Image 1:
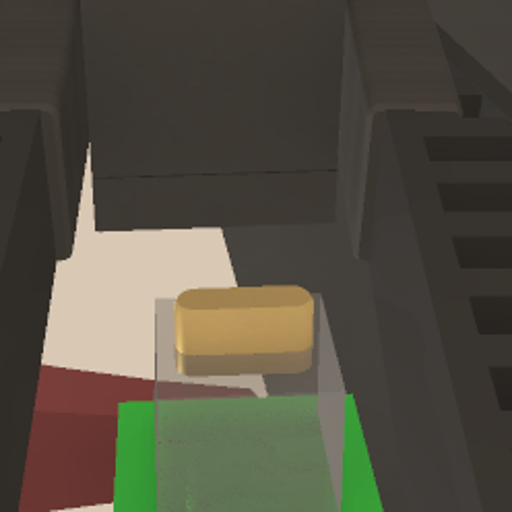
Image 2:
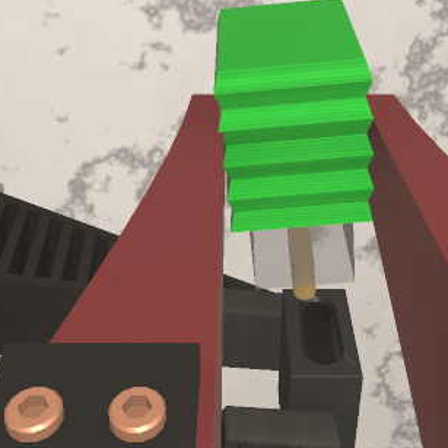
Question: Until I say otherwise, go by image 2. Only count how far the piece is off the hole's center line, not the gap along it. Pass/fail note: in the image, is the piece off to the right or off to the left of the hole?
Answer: Off to the left

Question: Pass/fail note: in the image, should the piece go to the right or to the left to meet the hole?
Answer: To the right

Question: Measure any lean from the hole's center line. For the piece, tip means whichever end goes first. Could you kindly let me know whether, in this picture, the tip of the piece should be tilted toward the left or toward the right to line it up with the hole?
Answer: The tip should be tilted toward the left.

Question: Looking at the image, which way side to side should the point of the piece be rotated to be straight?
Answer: Left

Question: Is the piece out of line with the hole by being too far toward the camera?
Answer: No

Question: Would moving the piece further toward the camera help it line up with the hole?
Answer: Yes

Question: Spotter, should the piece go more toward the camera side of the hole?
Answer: Yes
